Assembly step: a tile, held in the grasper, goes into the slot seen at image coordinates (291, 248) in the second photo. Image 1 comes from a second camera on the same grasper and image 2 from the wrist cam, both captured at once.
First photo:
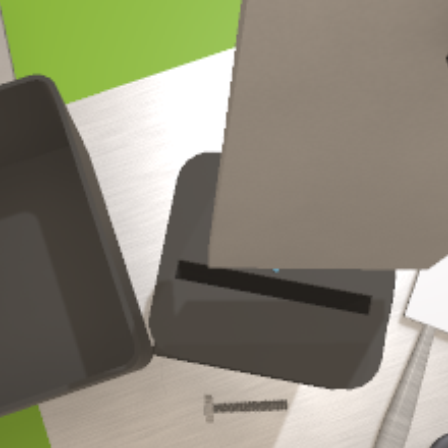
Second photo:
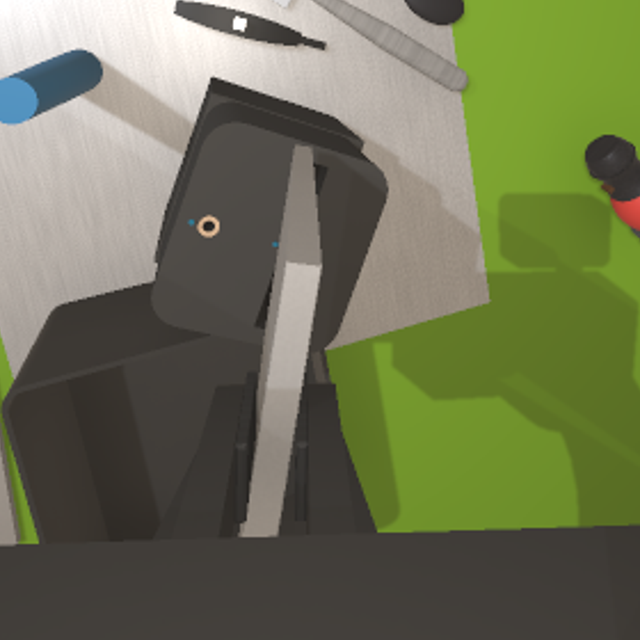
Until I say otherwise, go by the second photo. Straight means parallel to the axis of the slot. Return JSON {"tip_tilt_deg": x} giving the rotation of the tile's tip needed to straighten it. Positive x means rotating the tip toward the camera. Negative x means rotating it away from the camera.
{"tip_tilt_deg": 5}
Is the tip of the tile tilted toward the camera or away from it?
away
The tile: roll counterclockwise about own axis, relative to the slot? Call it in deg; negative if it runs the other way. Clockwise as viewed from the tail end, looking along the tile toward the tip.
+10
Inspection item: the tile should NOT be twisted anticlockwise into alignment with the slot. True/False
True
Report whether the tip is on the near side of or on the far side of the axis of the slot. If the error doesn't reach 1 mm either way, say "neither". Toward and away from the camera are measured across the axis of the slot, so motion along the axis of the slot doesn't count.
Near side
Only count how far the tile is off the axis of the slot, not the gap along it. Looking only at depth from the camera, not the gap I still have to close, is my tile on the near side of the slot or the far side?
It's on the near side.
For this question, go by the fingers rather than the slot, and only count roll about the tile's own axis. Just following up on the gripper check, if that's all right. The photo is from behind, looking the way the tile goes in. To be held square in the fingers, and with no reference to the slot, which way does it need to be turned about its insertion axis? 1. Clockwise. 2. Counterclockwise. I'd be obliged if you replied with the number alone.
2
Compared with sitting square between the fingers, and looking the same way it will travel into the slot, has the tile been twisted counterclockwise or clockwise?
clockwise
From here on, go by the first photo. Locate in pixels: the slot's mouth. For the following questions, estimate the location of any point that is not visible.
(272, 287)
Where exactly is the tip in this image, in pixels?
(317, 260)
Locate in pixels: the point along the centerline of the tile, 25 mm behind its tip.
(342, 224)
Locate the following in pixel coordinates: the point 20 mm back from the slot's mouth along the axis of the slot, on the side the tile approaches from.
(283, 277)
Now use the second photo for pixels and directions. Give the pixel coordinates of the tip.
(288, 240)
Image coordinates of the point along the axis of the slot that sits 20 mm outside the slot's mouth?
(299, 271)
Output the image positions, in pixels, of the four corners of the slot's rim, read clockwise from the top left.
(312, 163), (328, 168), (270, 331), (254, 327)
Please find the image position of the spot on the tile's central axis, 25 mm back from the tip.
(286, 270)
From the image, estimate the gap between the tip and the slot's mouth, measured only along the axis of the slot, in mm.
19.3 mm
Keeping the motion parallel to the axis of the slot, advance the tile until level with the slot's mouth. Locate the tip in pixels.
(281, 220)
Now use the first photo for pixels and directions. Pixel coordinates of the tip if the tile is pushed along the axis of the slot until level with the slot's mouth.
(303, 271)
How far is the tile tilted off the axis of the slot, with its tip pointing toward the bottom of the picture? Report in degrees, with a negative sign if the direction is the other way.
+9
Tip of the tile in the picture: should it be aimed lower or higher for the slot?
higher
